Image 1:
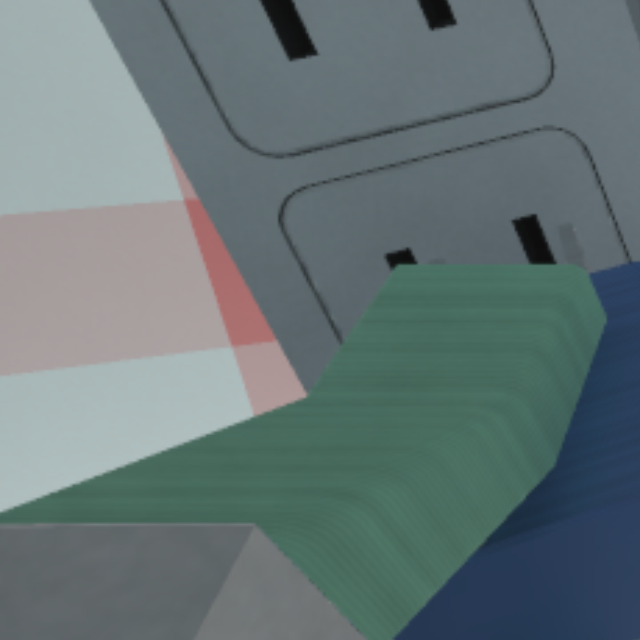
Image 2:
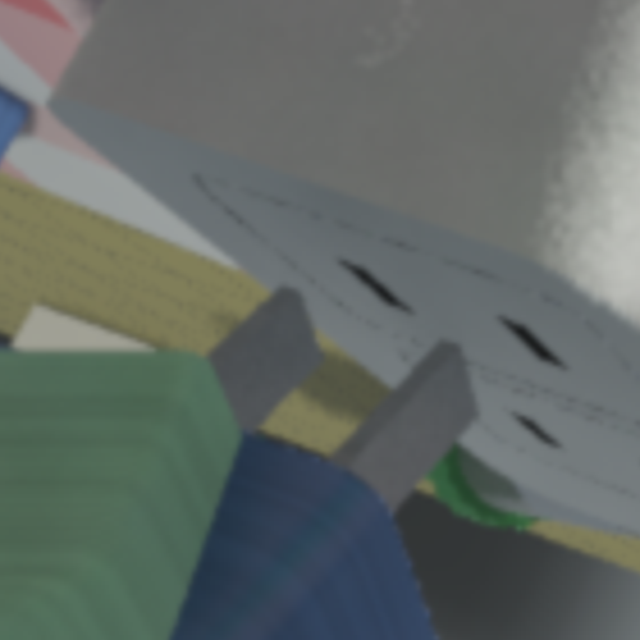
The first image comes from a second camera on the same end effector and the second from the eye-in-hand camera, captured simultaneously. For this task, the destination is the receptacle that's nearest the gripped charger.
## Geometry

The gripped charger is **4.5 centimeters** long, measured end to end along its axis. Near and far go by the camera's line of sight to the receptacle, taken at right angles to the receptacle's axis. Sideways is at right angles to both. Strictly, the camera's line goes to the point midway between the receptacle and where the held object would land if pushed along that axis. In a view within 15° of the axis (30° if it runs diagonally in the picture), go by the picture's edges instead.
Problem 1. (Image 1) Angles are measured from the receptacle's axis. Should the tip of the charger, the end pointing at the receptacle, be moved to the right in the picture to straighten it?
Yes
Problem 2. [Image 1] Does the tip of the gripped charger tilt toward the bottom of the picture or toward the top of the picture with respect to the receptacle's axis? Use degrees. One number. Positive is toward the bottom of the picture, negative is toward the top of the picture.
-25
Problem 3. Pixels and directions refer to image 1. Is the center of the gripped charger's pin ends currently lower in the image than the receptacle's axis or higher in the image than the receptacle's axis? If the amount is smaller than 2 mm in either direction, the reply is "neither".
neither
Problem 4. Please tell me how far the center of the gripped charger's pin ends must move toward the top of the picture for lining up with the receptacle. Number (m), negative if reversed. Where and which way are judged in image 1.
-0.0009
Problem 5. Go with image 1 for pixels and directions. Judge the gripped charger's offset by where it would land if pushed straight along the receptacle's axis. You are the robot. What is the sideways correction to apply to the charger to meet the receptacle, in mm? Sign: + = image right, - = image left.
-3.7 mm
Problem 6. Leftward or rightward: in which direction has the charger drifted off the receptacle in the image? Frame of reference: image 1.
Rightward
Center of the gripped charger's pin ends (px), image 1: (511, 261)
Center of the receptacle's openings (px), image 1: (475, 266)
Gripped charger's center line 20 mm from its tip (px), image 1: (543, 391)
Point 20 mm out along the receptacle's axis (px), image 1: (469, 317)
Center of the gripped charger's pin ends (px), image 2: (384, 346)
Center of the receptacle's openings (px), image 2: (454, 315)
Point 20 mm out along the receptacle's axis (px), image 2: (316, 582)
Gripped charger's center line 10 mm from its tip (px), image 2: (290, 443)
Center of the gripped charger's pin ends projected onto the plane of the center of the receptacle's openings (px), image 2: (409, 299)
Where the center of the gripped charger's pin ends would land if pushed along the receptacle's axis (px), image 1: (511, 253)
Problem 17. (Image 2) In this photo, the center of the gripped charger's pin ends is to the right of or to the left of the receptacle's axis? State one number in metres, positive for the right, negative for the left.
-0.0030
